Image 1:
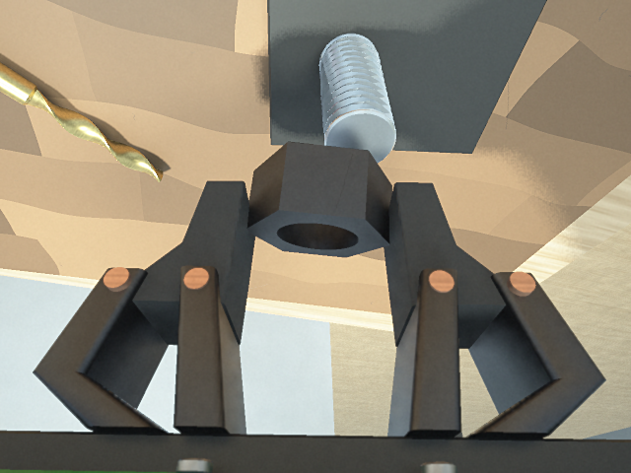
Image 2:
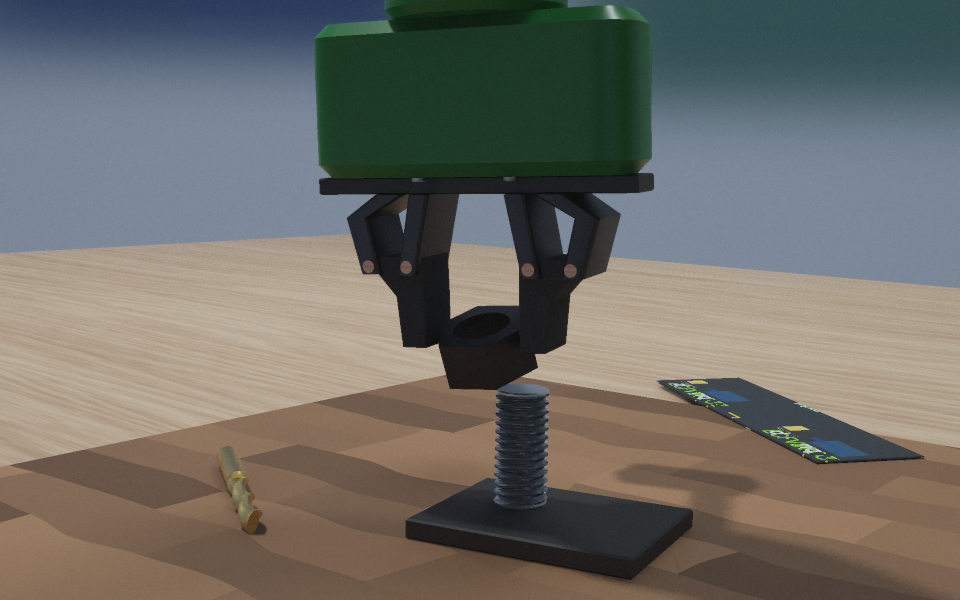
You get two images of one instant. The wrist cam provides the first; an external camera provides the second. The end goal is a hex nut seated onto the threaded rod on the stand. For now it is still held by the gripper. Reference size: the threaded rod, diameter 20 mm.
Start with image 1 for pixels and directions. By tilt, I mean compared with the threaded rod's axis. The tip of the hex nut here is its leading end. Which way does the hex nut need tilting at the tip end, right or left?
Left
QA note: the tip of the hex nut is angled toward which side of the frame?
Right
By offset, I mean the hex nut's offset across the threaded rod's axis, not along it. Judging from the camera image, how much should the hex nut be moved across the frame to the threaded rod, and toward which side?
10.6 mm toward the right
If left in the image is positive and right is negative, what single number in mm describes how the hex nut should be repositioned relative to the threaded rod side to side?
-10.6 mm
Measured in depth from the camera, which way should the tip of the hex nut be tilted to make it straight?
Away from the camera
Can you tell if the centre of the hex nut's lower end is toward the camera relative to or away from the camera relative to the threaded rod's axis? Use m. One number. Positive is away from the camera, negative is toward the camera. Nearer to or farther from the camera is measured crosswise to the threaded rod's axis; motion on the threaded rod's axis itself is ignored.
0.0039
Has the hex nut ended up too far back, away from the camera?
Yes
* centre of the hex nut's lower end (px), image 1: [323, 177]
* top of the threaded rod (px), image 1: [360, 142]
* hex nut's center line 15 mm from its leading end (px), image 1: [318, 230]
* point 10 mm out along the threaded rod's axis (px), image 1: [363, 168]
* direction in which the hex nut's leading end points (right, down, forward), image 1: [0.09, -0.95, 0.31]
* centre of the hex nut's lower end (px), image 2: [491, 367]
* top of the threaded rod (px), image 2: [522, 388]
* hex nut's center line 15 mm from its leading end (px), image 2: [482, 330]
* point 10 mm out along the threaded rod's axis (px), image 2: [523, 361]
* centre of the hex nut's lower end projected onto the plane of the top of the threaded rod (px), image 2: [491, 388]
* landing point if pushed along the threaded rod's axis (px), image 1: [322, 158]
